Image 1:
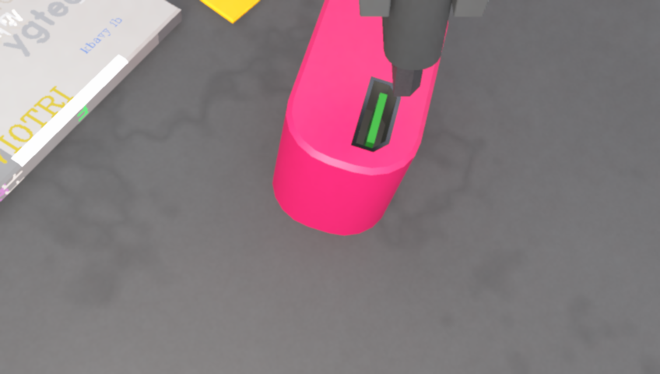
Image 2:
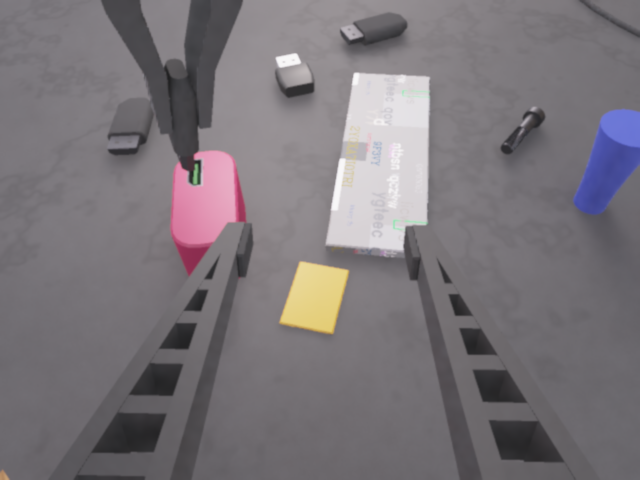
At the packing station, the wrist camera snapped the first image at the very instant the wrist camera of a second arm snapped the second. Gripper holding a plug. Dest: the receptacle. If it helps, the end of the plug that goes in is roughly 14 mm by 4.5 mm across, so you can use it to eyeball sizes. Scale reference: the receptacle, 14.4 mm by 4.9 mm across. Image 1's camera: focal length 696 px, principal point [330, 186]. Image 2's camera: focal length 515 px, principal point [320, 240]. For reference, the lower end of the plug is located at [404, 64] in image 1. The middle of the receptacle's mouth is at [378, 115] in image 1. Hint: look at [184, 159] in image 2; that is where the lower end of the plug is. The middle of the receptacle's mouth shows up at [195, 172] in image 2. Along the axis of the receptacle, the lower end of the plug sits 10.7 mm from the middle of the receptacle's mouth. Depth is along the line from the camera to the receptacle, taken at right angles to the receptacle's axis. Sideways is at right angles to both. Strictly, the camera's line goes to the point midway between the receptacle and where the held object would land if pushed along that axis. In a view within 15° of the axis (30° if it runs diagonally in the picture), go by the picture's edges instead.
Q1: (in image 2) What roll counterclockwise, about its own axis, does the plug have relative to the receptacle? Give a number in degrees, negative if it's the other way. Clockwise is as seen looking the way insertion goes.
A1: +15
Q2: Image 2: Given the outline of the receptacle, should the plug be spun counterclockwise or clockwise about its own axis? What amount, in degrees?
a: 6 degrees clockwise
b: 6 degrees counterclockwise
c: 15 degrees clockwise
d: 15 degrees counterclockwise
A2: c
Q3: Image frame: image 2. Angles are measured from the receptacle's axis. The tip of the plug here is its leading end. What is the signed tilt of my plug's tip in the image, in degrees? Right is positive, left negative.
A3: -10°
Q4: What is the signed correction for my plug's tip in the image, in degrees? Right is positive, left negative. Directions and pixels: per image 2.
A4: 10°
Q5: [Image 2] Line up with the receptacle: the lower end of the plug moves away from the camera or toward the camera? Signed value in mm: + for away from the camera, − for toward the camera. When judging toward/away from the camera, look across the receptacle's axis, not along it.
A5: +3.4
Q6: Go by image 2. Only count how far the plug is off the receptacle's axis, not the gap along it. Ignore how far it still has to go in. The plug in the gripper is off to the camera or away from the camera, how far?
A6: To the camera, 3.4 mm.
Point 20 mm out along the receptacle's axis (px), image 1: [407, 42]
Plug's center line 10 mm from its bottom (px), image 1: [410, 22]
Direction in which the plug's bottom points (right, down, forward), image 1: [0.00, 0.51, 0.86]
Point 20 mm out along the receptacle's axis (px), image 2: [182, 133]
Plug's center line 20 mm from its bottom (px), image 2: [180, 115]
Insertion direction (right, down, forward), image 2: [0.04, 0.62, 0.79]
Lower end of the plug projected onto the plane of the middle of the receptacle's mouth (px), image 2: [191, 179]
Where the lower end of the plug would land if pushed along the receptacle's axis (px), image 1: [389, 101]
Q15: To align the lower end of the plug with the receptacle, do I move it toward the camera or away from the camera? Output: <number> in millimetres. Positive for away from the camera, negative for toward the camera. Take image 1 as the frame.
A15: -3.9
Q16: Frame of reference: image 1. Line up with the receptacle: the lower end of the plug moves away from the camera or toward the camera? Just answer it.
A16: Toward
